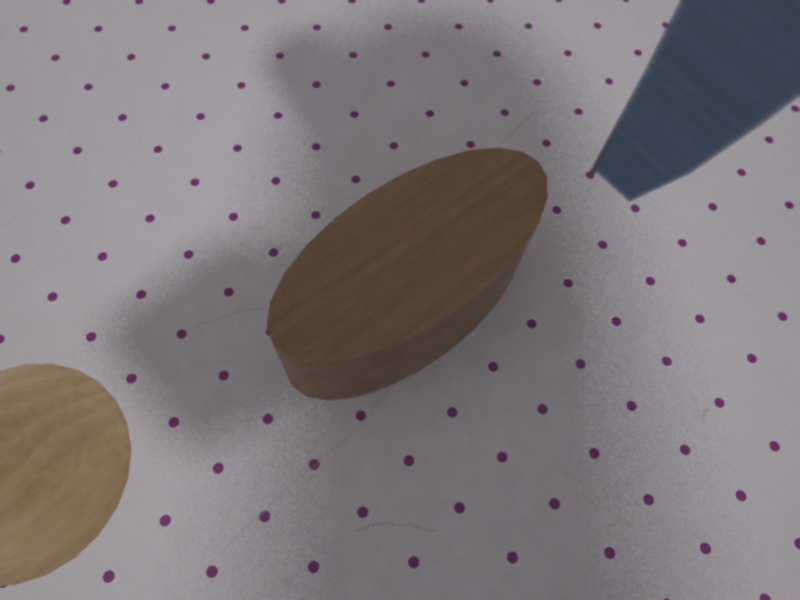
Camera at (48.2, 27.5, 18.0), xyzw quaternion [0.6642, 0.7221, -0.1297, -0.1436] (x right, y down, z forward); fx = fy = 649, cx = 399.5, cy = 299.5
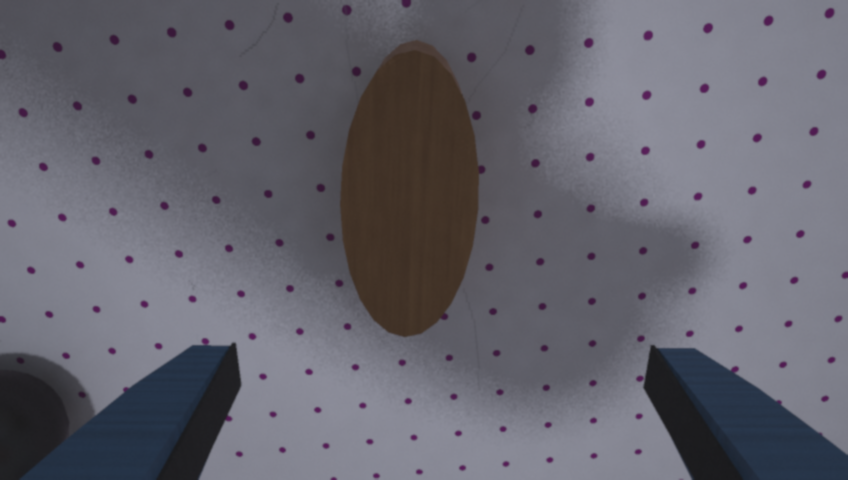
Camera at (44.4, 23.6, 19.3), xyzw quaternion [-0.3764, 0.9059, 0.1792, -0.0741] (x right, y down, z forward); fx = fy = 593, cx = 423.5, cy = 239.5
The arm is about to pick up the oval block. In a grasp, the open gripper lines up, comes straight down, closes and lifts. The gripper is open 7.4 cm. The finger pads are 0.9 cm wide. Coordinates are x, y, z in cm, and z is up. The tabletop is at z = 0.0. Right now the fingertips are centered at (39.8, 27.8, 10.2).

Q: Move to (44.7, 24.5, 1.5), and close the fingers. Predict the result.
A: The fingers miss it, and close on air.
